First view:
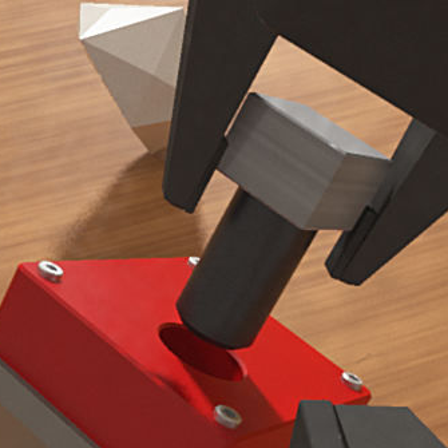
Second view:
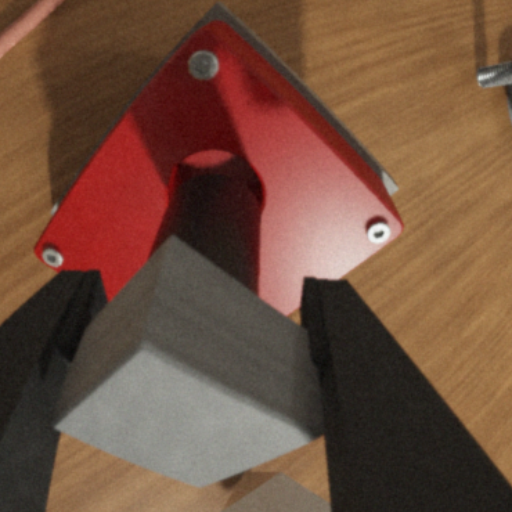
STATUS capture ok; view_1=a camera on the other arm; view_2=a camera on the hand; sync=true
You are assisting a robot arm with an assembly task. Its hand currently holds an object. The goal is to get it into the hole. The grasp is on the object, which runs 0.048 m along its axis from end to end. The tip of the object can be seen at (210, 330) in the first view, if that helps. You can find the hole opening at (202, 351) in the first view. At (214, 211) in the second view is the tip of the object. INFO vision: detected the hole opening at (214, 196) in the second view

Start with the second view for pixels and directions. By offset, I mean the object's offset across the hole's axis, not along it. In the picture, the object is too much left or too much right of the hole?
Too much right
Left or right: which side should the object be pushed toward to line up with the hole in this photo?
left
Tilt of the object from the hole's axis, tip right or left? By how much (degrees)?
0 deg
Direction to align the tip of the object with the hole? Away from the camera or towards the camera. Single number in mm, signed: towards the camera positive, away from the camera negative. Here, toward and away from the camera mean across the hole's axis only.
0
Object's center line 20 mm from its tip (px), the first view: (255, 250)
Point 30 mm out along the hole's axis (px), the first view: (270, 230)
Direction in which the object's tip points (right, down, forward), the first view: [-0.45, 0.81, 0.38]
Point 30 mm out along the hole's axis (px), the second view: (194, 296)
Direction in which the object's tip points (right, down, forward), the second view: [-0.07, -0.62, 0.78]
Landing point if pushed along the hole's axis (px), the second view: (217, 199)
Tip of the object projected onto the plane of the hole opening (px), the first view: (200, 348)
